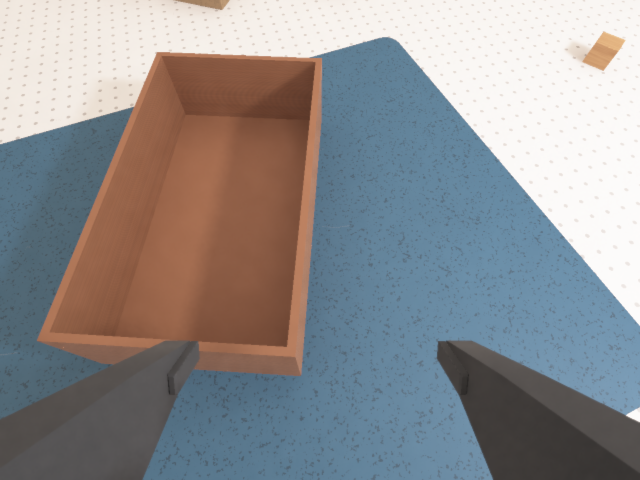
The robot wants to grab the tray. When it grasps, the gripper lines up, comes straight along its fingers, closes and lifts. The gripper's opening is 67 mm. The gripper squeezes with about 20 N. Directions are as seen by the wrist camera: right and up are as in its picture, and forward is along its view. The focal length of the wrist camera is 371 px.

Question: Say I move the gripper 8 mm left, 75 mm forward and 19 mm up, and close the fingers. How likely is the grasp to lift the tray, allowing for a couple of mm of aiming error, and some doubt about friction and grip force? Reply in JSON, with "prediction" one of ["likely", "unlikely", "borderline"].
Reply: {"prediction": "borderline"}
